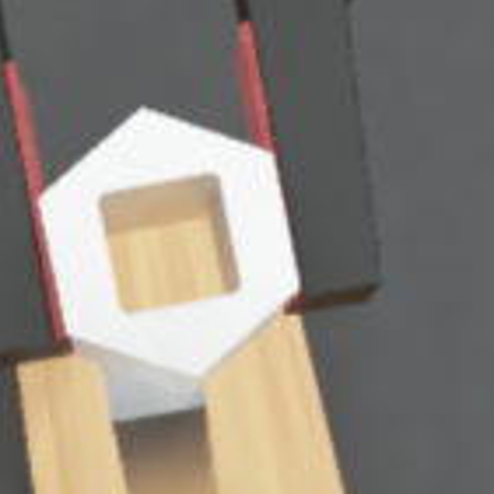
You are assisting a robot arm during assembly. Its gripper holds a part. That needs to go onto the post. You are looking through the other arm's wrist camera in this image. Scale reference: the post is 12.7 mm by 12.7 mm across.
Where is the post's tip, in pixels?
[151, 374]
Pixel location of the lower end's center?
[166, 280]
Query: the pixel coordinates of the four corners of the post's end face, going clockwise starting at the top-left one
[97, 344], [191, 327], [207, 404], [110, 422]
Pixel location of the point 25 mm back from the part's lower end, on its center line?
[169, 245]
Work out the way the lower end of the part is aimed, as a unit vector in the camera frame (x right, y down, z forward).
[-0.07, 0.00, 1.00]
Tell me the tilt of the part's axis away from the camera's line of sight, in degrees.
8.3°
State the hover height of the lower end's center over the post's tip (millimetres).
18.3 mm
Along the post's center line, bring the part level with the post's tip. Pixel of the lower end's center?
[179, 368]
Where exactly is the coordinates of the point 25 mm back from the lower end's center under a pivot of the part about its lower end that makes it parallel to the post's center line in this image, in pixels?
[143, 133]
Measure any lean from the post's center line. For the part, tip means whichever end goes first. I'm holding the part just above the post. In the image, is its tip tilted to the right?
No
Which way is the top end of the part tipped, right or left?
It's tipped right.
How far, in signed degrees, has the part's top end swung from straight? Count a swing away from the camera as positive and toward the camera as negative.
-30.9°
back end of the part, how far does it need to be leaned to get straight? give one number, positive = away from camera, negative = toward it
+30.9°
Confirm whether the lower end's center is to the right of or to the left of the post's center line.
right
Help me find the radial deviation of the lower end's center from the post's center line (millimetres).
3.7 mm
